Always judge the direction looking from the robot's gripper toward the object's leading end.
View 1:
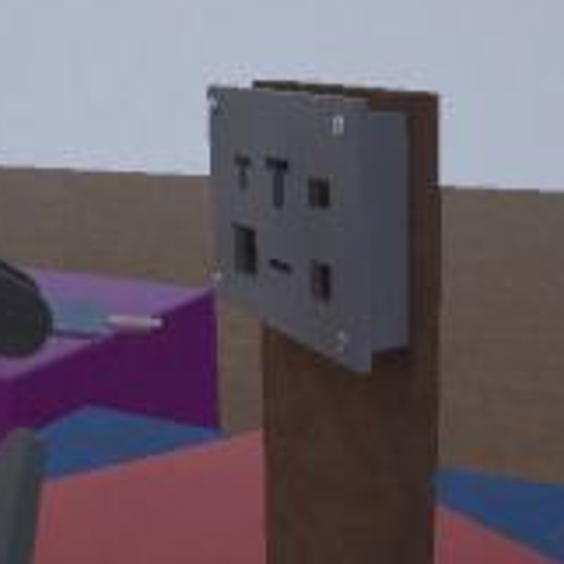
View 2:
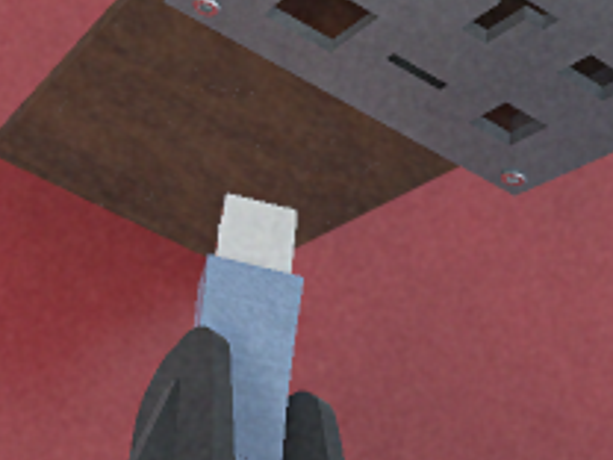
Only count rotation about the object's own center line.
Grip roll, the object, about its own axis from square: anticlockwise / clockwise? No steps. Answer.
Anticlockwise
